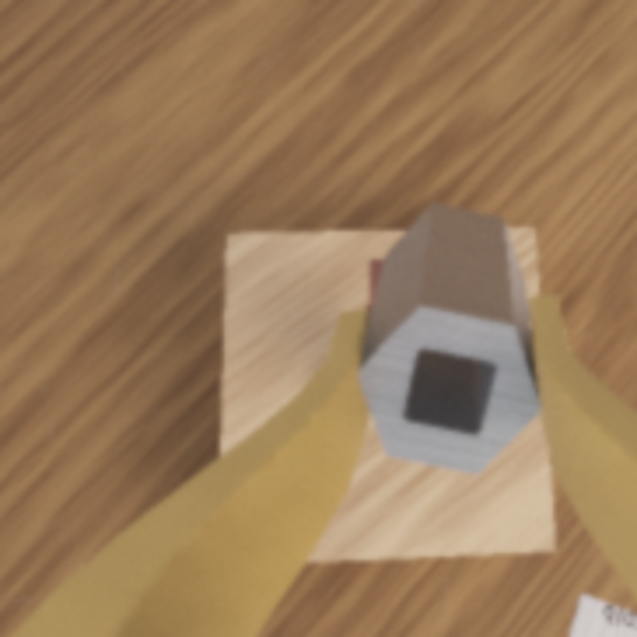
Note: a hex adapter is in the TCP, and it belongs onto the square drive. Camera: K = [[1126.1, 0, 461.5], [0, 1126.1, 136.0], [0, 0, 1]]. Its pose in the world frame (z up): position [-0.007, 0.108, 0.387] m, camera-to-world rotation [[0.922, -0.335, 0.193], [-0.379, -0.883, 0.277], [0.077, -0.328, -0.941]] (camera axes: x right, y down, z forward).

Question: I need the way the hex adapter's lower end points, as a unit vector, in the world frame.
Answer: [0.27, 0.45, -0.85]
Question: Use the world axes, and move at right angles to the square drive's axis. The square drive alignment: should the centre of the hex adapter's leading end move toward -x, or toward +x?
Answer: -x
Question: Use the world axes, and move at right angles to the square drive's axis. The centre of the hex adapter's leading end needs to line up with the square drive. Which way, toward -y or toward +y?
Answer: +y
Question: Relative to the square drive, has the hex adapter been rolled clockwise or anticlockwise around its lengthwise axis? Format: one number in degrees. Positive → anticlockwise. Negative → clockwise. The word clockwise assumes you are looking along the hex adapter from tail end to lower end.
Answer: -13.7
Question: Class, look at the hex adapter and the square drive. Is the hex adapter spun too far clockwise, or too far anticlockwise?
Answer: clockwise
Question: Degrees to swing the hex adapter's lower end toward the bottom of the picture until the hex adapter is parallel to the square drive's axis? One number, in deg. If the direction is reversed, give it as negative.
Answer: 31.5
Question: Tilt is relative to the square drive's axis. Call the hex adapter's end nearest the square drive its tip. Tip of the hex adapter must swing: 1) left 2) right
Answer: 1
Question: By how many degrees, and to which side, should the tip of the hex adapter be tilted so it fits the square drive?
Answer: 4.4° to the left
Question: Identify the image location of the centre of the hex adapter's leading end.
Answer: [455, 267]
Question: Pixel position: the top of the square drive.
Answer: [397, 285]
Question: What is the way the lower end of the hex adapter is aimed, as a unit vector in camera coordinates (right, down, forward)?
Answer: [0.01, -0.21, 0.98]
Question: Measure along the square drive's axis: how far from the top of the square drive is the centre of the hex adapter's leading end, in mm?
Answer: Hard to tell when looking along the axis: about 0 to 18 mm. A side view would help.
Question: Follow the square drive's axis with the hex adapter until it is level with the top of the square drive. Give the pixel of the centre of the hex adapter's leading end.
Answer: [450, 283]
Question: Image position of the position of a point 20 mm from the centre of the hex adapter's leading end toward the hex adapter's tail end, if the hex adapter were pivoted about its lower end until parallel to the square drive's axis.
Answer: [465, 237]
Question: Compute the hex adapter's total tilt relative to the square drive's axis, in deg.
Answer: 31.9
